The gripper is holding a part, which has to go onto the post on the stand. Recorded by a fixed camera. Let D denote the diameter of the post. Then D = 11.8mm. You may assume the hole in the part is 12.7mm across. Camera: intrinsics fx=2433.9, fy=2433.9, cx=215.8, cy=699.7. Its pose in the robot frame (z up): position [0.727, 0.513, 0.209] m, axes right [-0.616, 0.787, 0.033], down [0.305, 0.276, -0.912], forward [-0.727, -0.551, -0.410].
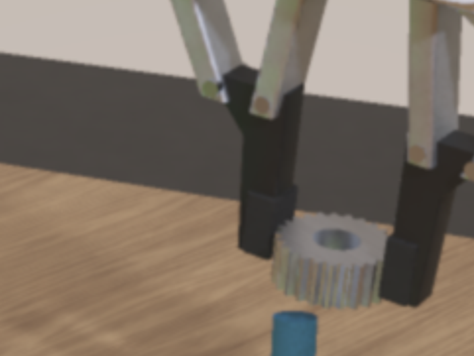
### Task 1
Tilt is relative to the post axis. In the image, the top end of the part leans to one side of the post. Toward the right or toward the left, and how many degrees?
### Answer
Toward the right, 4°
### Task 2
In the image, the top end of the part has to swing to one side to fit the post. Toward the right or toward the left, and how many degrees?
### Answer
Toward the left, 4°
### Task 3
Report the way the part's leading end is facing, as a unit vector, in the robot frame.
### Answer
[-0.12, -0.17, -0.98]
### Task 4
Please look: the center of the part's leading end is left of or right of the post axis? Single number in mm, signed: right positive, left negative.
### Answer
+8.8
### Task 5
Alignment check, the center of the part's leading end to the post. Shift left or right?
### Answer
Left
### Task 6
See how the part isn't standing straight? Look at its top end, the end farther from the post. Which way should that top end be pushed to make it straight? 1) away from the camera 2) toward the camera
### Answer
1
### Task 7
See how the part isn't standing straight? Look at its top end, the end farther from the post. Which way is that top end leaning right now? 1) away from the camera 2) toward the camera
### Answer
2
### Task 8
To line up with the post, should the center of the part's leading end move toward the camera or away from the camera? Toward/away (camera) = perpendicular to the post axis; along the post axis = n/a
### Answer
Toward
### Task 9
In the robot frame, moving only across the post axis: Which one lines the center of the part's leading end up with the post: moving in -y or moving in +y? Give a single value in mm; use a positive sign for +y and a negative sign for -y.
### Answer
-3.5
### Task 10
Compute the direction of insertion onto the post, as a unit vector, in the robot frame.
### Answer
[0.00, 0.00, -1.00]
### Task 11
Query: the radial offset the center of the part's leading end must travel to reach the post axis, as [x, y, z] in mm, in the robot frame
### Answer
[10.4, -3.5, 0.0]
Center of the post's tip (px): (295, 316)
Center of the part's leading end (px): (331, 281)
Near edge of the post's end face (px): (294, 322)
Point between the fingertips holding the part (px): (333, 271)
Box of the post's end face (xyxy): [272, 310, 317, 322]
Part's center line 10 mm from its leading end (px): (335, 246)
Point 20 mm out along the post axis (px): (298, 240)
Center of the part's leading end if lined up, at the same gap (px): (296, 286)
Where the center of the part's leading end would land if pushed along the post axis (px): (329, 311)
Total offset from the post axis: 10.9 mm
